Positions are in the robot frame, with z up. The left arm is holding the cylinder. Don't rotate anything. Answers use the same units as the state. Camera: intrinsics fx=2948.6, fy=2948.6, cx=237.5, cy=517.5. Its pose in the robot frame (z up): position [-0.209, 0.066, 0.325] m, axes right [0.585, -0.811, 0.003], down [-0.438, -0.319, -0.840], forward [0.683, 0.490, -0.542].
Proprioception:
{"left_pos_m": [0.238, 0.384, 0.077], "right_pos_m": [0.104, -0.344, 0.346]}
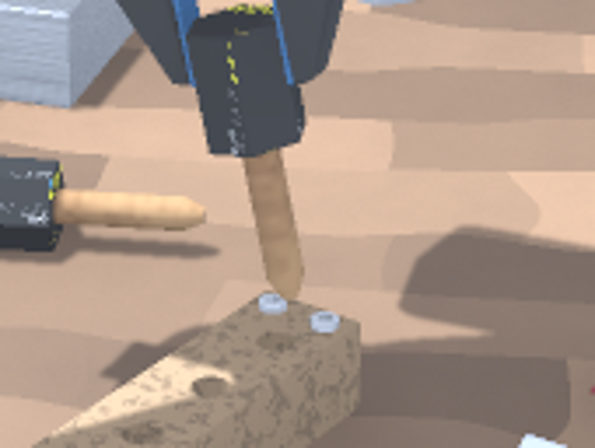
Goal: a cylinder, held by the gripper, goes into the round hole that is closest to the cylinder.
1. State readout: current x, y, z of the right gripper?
[0.104, -0.344, 0.346]
